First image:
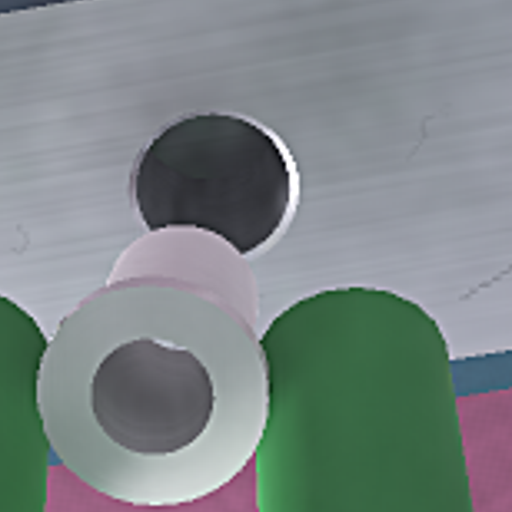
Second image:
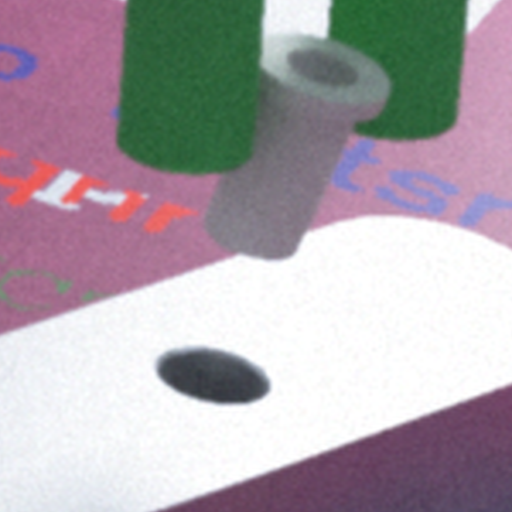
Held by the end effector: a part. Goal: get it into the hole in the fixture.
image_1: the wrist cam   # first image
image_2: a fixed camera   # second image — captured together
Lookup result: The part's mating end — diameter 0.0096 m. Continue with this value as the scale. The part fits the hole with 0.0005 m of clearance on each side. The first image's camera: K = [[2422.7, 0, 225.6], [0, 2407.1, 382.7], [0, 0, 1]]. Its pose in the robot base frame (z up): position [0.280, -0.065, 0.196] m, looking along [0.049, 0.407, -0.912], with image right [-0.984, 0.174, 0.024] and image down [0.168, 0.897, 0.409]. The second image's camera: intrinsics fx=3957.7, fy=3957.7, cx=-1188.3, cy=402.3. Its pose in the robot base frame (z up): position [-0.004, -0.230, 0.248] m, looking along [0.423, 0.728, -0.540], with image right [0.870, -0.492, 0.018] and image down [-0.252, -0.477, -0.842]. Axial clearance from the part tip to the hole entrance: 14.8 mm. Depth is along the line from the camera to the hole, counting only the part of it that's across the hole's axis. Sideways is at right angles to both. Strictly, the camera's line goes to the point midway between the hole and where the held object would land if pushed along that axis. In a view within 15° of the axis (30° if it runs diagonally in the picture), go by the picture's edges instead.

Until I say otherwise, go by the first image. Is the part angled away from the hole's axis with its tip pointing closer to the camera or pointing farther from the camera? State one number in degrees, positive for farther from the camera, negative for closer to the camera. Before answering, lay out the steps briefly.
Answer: Tip at (182, 298)
10 mm back along its center line: (167, 346)
If it were straight, that would be at (184, 361)
The difference has a component of 15.3 px closer to the camera
At about 15.31 px/mm, that's 15.3 / 15.31 = 1.0 mm
Its rear end leans asin(1.0 / 10) = 6° that way, so its tip points farther from the camera
Answer: 6
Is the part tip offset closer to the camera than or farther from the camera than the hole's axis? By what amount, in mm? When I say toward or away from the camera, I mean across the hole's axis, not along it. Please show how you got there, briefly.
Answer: The first image: tip at (182, 298), hole at (213, 190)
The second image: tip at (251, 235), hole at (213, 375)
Let g be the gap along the axis, d the offset away from the first image's camera, and s the offset to the right in the first image
s ≈ -2.3 mm
In the first image it looks 6.7 mm out along the axis: 0.34 g + 0.94 d + 0.02 s = 6.7
In the second image it looks 14.3 mm out along the axis: 0.87 g + 0.35 d - 0.35 s = 14.3
Solving: g = 14.8 mm, d = 1.8 mm
Answer: 1.8 mm farther
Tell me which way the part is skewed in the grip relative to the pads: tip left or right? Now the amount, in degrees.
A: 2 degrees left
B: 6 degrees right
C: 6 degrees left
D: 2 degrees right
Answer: B
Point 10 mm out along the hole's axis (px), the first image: (216, 242)
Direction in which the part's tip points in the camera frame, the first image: [0.07, -0.32, 0.95]
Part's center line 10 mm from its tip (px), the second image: (287, 150)
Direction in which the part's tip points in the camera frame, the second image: [-0.14, 0.80, 0.58]
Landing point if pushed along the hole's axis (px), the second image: (219, 361)
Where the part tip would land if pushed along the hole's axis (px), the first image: (180, 218)
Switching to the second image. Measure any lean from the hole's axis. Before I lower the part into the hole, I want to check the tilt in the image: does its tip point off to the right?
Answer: No
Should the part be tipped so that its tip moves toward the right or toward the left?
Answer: Its tip should move toward the right.
